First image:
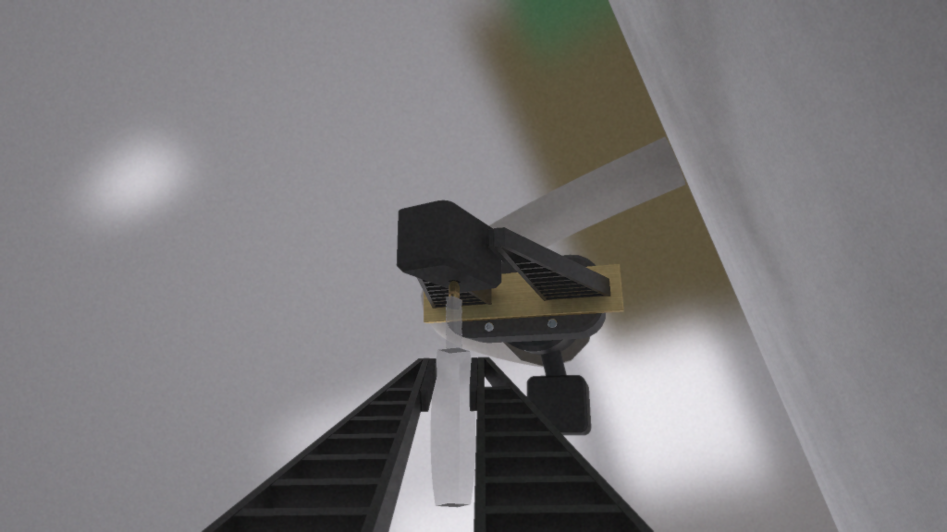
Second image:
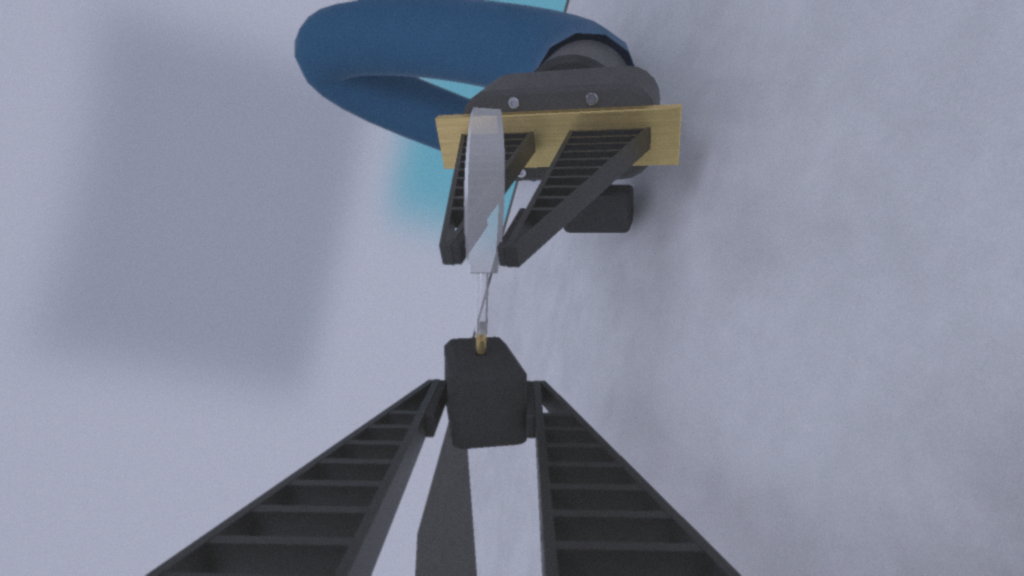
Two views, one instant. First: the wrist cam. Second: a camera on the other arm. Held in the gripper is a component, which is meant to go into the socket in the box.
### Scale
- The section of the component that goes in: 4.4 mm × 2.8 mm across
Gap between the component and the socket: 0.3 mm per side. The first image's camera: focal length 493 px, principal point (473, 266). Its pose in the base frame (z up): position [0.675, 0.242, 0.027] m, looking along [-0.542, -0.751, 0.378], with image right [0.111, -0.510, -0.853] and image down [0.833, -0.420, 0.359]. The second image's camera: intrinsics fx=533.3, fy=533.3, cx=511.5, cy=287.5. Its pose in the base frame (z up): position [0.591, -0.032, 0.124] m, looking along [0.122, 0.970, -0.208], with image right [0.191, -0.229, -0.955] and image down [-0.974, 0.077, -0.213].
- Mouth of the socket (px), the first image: (454, 281)
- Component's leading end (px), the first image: (454, 282)
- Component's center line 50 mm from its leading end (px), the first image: (453, 440)
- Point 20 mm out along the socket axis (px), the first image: (454, 341)
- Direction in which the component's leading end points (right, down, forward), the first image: [-0.01, -0.94, 0.34]
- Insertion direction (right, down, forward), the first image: [-0.01, -0.97, 0.26]
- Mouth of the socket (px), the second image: (480, 353)
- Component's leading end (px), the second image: (480, 353)
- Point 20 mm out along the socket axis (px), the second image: (480, 284)
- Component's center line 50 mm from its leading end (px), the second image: (484, 176)
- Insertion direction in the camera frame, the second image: [0.00, 0.99, 0.14]
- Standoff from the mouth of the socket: 0.2 mm
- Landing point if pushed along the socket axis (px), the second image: (480, 353)
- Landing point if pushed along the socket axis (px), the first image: (454, 281)
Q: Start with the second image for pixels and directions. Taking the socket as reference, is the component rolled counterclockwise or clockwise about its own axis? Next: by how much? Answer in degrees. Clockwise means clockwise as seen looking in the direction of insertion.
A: Hard to tell from this view: probably between 15° clockwise and 16° counterclockwise. I'd look again from closer, or from another side.
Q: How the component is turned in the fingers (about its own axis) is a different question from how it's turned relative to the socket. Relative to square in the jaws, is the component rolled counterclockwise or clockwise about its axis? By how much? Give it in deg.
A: Unclear from this view: somewhere between 13° counterclockwise and 44° counterclockwise. I'd look again from closer, or from another side.
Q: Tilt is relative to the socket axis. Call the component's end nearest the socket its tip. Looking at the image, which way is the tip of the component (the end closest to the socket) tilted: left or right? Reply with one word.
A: left
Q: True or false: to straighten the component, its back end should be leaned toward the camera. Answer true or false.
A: true
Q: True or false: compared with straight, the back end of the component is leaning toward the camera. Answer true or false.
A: false
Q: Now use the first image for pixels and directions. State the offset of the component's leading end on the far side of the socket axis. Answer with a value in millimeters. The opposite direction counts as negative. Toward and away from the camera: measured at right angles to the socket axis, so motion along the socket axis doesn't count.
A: -0.1
